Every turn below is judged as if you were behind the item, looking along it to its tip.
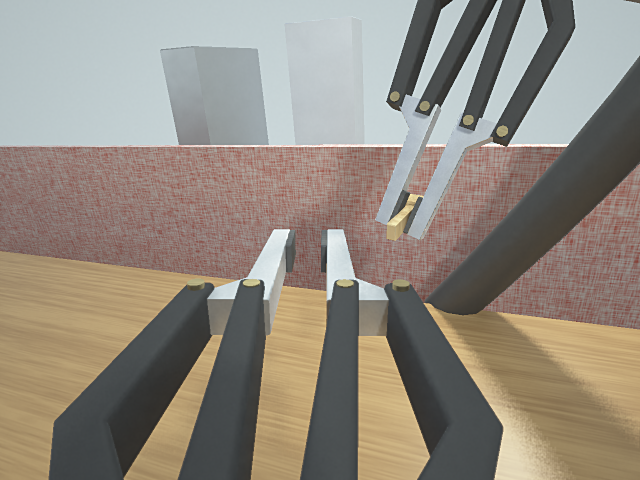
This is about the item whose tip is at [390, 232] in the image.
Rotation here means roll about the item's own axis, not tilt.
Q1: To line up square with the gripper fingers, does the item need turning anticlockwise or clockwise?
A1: Anticlockwise

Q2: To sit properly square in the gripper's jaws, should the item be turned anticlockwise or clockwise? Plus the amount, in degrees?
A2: 14 deg anticlockwise
